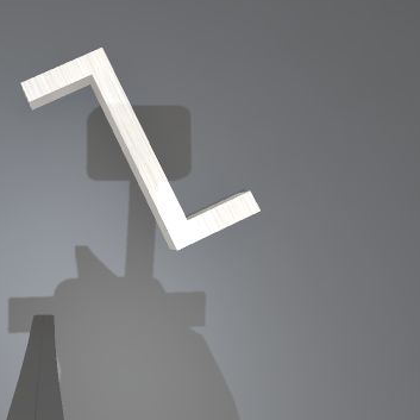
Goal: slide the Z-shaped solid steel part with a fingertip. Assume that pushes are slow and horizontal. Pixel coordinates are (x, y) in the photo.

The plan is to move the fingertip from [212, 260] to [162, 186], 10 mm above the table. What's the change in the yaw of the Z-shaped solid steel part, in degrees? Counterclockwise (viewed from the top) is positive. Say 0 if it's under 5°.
0
